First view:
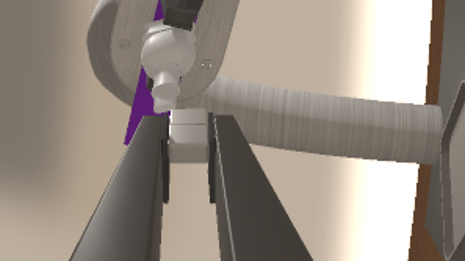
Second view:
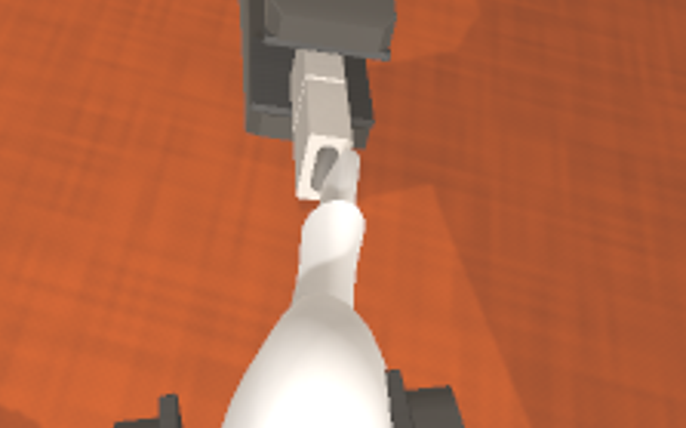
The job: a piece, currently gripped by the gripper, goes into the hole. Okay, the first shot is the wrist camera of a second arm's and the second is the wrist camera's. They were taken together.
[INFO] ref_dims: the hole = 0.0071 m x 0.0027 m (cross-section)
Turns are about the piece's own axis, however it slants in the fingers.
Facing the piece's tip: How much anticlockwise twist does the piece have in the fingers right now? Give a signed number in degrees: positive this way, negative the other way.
30
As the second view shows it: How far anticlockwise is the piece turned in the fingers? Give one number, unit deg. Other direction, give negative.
-30
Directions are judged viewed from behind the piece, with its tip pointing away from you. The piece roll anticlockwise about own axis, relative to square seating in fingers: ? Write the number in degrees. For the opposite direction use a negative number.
-30
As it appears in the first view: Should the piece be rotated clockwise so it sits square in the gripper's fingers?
yes
